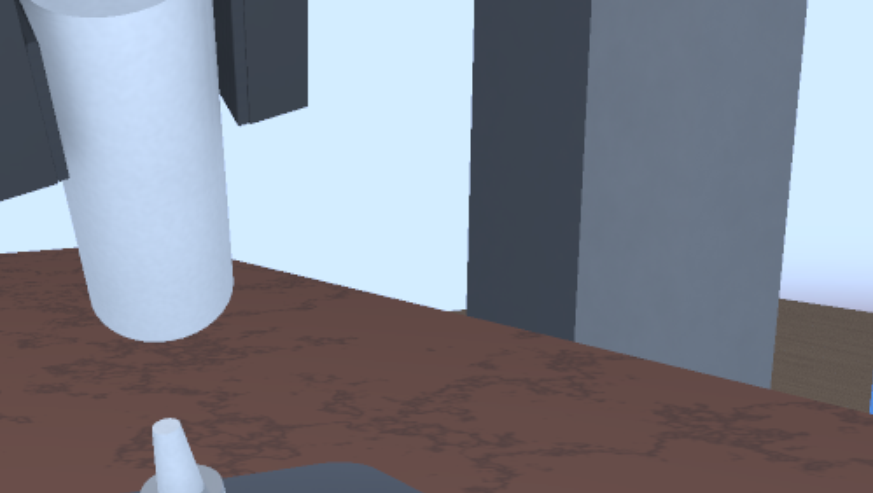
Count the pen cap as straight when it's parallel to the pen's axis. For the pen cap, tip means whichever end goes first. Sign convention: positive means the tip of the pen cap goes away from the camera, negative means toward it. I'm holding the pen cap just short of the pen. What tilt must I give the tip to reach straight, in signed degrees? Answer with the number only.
-24

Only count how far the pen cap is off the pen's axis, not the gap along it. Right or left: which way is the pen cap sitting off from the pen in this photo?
right

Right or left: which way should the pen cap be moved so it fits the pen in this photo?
left

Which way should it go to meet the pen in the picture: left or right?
Left

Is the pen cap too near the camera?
Yes

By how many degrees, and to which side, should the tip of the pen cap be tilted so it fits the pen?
2° to the right

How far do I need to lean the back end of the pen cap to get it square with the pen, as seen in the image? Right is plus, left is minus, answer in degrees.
-2°

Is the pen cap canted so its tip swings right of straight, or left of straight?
Left
